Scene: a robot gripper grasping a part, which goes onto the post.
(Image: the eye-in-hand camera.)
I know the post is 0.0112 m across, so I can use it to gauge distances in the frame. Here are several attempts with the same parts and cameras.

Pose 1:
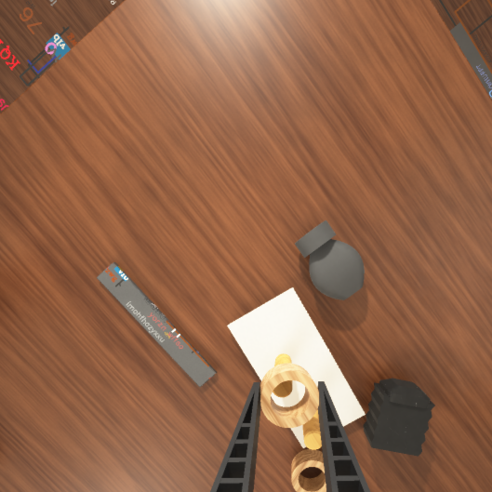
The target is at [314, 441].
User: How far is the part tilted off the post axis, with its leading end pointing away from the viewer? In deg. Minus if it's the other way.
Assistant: 1

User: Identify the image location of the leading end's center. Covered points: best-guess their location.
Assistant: [287, 389]

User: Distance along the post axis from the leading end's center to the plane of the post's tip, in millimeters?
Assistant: 1.9 mm

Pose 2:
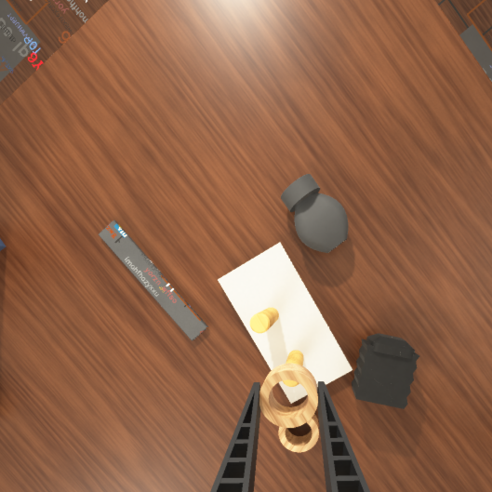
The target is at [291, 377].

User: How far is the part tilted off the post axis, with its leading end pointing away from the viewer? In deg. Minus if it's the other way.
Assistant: 0

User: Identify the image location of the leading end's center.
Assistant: [290, 389]

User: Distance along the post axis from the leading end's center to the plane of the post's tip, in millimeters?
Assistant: 11.8 mm

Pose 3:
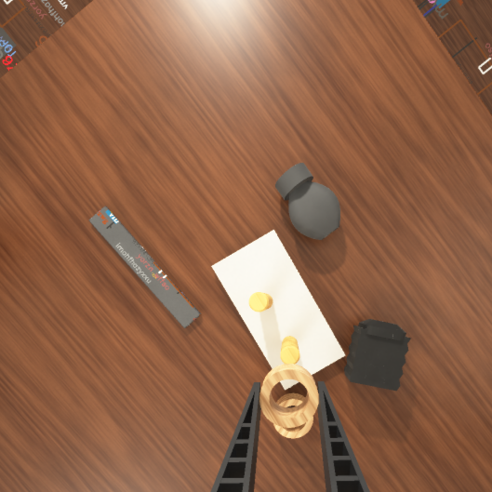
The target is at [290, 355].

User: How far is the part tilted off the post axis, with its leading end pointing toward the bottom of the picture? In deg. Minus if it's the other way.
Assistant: 0

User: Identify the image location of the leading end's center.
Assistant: [289, 390]

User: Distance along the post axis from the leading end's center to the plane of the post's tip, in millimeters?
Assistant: Hard to tell when looking along the axis: probably 2 to 23 mm. A look from the side would settle it.
